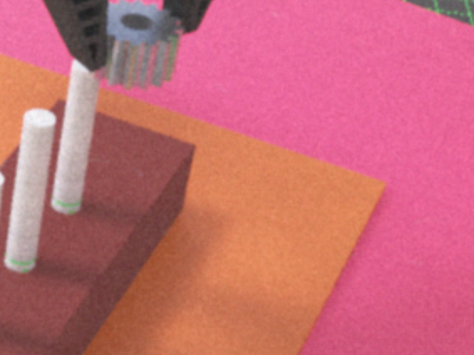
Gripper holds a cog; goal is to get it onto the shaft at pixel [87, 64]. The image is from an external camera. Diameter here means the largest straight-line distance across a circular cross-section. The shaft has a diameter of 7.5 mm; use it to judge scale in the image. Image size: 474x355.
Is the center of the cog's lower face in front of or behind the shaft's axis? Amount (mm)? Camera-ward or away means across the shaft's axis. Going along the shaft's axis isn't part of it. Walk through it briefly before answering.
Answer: Lower end at [129, 66], shaft at [87, 64]
Gap along the axis ≈ 2.9 mm
Pushed straight on, it lands at [127, 76]
Its miss has a component of 5.5 px toward the viewer
Scale that way ≈ 2.04 px/mm
Offset = 5.5 / 2.04 = 2.7 mm
Final answer: In front, 2.7 mm
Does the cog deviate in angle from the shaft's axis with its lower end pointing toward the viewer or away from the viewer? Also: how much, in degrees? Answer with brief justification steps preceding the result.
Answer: If it were straight, the cog would be seen about 60° from end-on
It's seen about 60° from end-on
Its top leans 60 - 60 = 0°
Final answer: 0°
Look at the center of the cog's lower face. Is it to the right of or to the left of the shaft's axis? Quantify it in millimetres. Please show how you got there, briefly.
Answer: Lower end at [129, 66], shaft at [87, 64]
Gap along the axis ≈ 2.9 mm
Pushed straight on, it lands at [127, 76]
Its miss has a component of 41.2 px to the right
Scale that way ≈ 3.99 px/mm
Offset = 41.2 / 3.99 = 10.3 mm
Final answer: Right, 10.3 mm
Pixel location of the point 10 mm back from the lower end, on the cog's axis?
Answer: [135, 31]
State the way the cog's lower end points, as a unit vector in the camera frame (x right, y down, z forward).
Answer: [-0.10, 0.81, 0.58]
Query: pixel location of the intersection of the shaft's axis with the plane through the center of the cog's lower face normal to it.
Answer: [89, 54]
